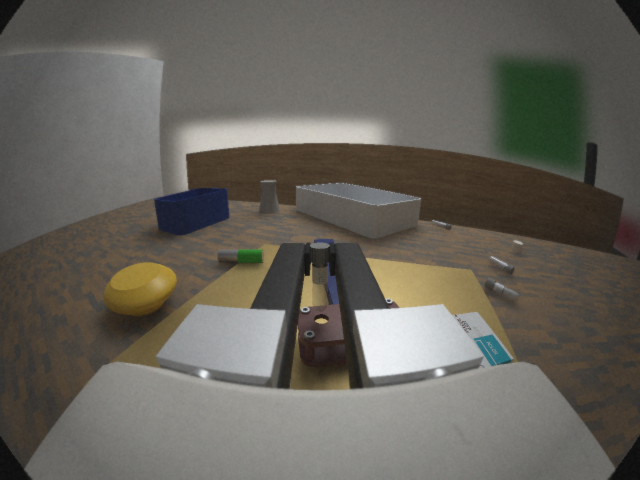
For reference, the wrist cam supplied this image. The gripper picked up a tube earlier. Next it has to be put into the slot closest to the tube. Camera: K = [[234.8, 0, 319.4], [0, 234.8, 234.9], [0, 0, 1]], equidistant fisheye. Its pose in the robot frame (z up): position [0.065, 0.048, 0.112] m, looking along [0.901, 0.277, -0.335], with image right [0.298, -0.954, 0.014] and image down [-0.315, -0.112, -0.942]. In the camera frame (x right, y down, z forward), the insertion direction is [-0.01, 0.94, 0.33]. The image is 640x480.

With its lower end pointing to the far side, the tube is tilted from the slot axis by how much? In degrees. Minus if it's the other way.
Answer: -4

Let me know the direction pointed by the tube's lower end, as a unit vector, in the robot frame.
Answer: [-0.06, -0.03, -1.00]

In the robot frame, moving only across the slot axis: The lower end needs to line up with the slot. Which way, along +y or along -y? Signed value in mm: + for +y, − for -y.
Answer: -1.0

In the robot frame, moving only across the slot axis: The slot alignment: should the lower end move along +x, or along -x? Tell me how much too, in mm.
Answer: +x, 0.4 mm

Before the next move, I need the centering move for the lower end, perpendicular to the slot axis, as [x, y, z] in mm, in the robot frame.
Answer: [0.4, -1.0, 0.0]
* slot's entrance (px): (321, 318)
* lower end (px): (319, 310)
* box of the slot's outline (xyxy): [314, 314, 328, 323]
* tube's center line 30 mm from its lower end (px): (319, 262)
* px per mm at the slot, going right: 1.7
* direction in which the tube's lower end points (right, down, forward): [0.00, 0.96, 0.27]
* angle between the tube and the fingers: 90°
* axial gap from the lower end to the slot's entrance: 6.3 mm
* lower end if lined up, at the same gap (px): (321, 310)
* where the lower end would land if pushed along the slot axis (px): (319, 318)
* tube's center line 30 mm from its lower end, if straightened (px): (320, 264)
